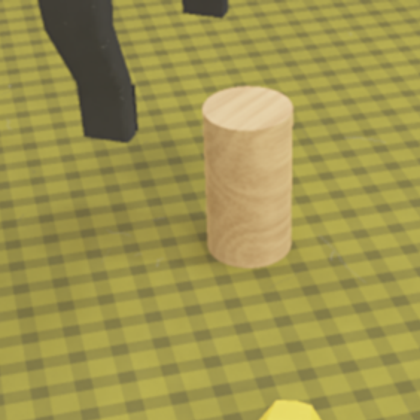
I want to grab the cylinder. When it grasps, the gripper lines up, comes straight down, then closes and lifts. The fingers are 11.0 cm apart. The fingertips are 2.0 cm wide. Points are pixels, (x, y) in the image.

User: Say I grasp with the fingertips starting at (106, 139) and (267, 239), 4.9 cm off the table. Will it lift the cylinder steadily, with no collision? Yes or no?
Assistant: No
